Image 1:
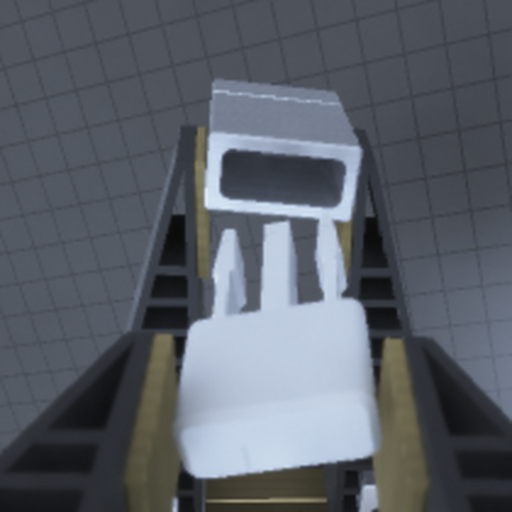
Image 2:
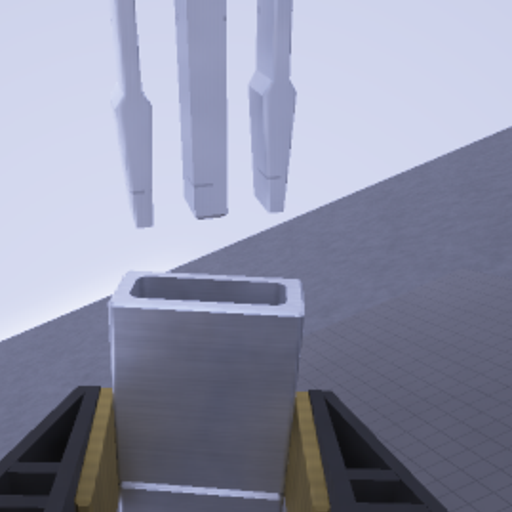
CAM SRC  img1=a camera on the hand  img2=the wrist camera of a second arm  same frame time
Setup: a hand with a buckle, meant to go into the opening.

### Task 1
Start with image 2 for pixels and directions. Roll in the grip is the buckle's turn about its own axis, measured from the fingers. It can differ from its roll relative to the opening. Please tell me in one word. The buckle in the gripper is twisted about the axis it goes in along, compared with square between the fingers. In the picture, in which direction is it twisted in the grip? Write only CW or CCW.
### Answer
CCW
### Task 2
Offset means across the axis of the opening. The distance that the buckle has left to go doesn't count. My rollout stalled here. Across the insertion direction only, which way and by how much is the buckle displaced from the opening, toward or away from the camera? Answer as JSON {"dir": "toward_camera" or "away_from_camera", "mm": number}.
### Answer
{"dir": "toward_camera", "mm": 6}
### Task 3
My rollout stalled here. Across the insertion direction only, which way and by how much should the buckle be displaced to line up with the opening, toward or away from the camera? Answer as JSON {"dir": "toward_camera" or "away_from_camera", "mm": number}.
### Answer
{"dir": "away_from_camera", "mm": 6}
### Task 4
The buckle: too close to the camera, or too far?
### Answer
Too close
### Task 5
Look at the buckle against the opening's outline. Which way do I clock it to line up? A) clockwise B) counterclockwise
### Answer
A
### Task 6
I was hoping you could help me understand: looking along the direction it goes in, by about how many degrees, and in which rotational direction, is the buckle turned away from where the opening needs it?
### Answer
17.0° counterclockwise
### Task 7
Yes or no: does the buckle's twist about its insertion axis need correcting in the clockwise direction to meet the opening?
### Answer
Yes
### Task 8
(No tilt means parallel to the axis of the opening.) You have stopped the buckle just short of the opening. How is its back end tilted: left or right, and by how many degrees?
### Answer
Left, 3.2°
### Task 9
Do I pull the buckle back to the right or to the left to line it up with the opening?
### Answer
right
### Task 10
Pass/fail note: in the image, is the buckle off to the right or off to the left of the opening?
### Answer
Off to the left
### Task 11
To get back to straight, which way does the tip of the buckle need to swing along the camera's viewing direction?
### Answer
Toward the camera
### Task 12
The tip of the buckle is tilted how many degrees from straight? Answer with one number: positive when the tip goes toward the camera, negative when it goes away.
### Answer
-5.7°
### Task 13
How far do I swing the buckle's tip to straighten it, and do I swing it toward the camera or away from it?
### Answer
5.7°, toward the camera
